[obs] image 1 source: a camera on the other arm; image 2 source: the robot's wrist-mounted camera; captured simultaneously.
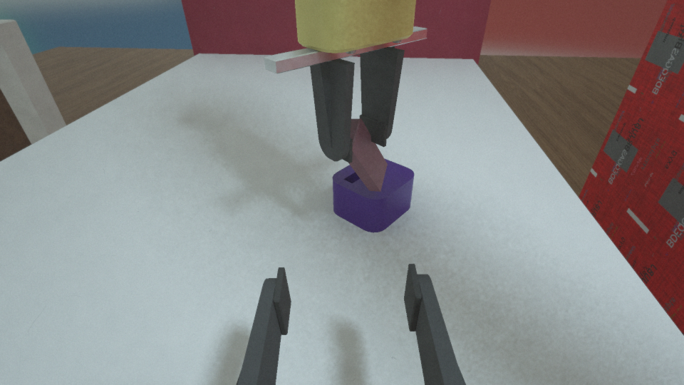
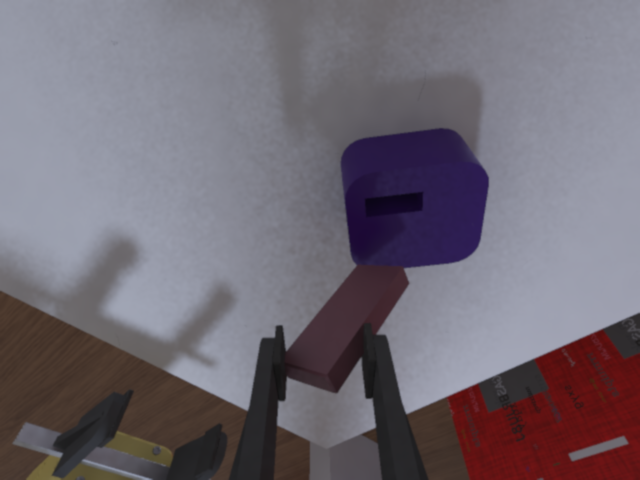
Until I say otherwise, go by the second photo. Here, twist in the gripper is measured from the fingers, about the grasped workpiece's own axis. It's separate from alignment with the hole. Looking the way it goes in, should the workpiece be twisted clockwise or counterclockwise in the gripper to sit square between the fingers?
It should be twisted clockwise in the gripper.
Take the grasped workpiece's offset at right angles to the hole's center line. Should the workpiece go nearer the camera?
Yes
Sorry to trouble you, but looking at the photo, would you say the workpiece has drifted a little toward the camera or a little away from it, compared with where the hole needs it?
away
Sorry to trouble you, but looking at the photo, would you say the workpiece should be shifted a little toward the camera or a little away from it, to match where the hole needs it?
toward
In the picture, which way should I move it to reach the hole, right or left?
right
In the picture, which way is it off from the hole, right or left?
left
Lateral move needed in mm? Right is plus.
10.7 mm
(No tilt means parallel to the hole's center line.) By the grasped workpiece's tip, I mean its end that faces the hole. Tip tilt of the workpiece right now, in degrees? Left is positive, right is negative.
-34°
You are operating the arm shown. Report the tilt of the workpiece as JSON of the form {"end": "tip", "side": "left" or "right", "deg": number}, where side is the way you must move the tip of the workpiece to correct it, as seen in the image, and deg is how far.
{"end": "tip", "side": "left", "deg": 34}
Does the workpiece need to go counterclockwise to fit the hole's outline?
No
